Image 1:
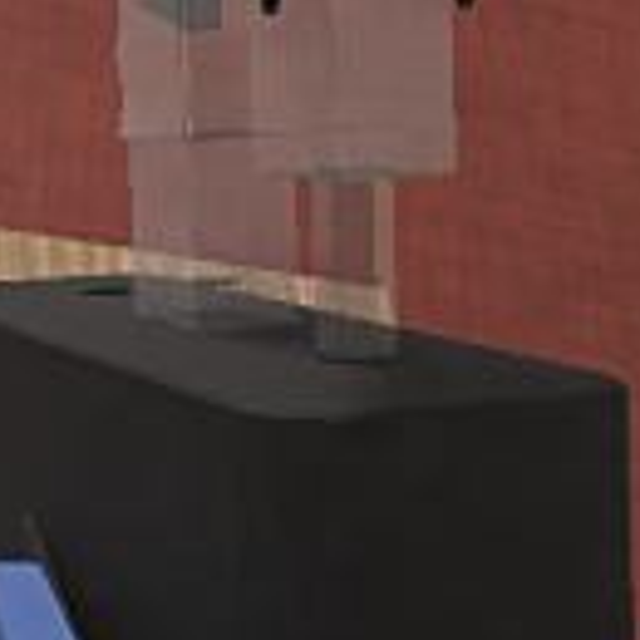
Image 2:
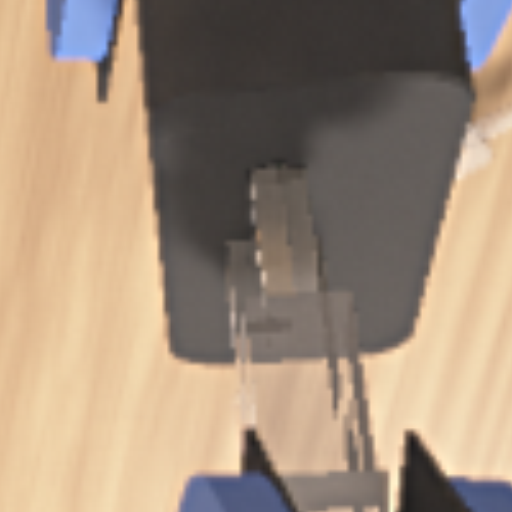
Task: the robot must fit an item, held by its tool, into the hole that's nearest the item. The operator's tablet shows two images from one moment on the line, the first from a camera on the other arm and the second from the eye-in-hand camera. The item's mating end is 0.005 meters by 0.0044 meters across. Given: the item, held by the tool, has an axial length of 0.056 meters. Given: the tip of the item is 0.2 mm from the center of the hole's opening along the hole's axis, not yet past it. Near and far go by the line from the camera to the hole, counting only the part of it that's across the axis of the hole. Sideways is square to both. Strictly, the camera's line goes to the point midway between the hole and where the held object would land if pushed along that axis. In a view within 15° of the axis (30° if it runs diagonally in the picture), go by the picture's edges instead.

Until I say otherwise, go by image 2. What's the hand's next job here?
It's lined up and straight, so push it straight in.
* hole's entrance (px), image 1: x=357, y=357
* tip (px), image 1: x=356, y=354
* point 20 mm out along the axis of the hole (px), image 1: x=348, y=58
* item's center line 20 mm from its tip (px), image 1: x=347, y=56
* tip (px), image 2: x=276, y=175
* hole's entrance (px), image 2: x=276, y=173
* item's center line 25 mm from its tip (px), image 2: x=314, y=472
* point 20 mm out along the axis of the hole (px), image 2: x=305, y=407
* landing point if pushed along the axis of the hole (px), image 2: x=276, y=173
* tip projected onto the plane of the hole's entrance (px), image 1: x=356, y=357
